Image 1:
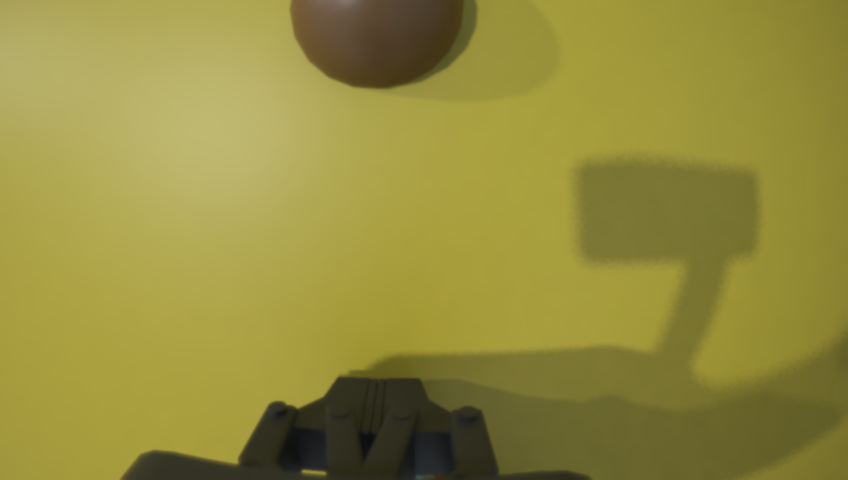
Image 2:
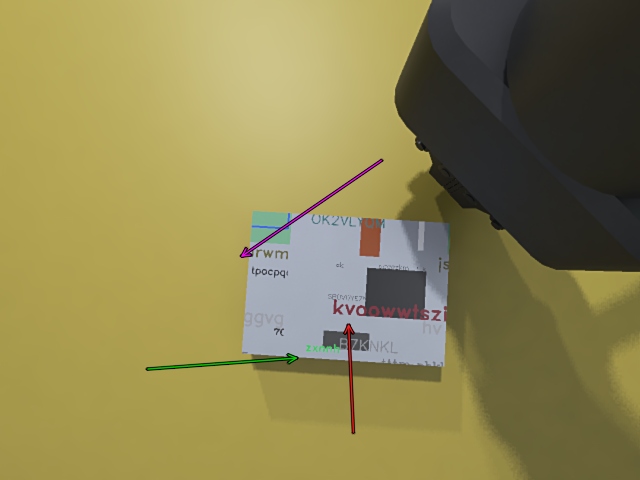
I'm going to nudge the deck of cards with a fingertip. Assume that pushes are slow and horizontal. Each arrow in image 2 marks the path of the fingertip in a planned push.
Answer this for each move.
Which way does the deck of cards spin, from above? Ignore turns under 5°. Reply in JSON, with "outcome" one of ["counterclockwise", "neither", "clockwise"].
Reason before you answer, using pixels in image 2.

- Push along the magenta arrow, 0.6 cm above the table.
Center of mass: (345, 286)
Path: (381, 160) to (241, 256)
Looking along the push, its line passes 3.8 cm right of the center of mass.
Pushing on the right turns it counterclockwise.
Answer: {"outcome": "counterclockwise"}
